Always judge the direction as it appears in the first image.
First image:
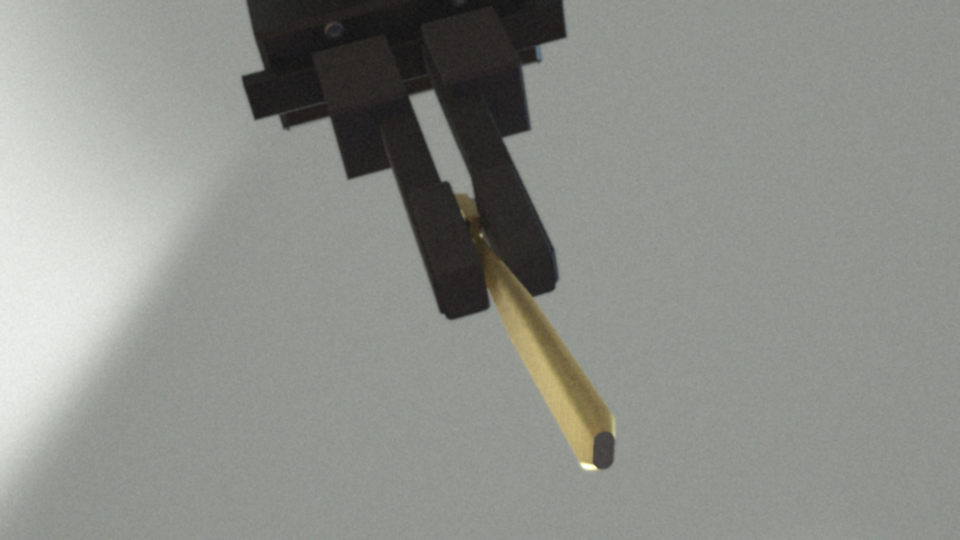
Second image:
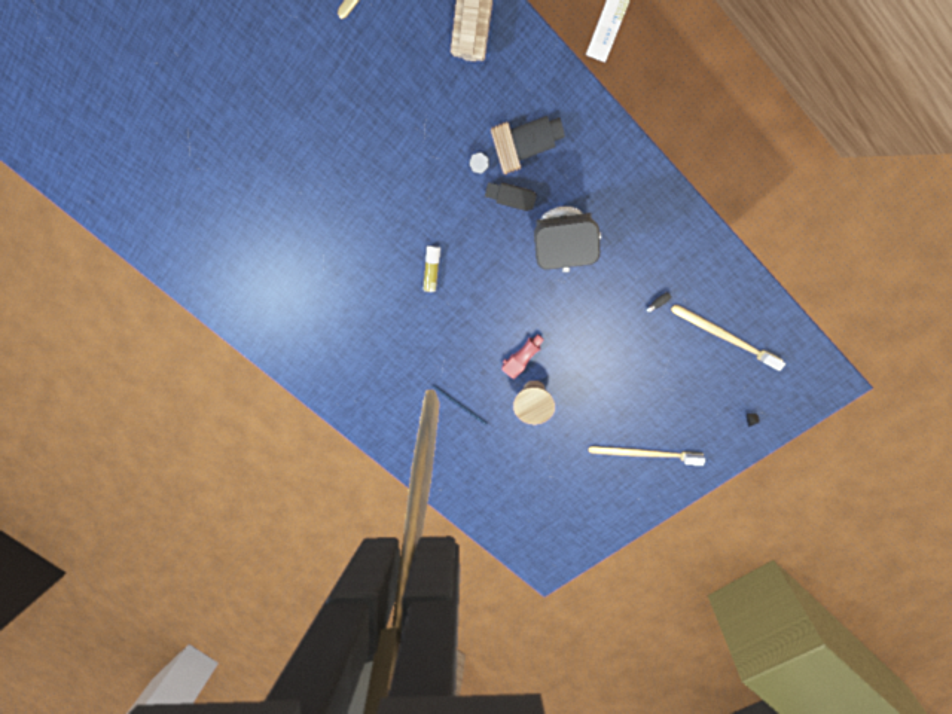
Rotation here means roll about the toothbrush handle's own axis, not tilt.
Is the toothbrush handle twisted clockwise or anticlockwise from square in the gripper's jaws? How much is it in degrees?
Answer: 14.9 deg clockwise
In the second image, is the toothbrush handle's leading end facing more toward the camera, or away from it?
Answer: Away
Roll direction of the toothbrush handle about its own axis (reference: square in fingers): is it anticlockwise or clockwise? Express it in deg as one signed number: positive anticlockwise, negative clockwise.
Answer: -14.9
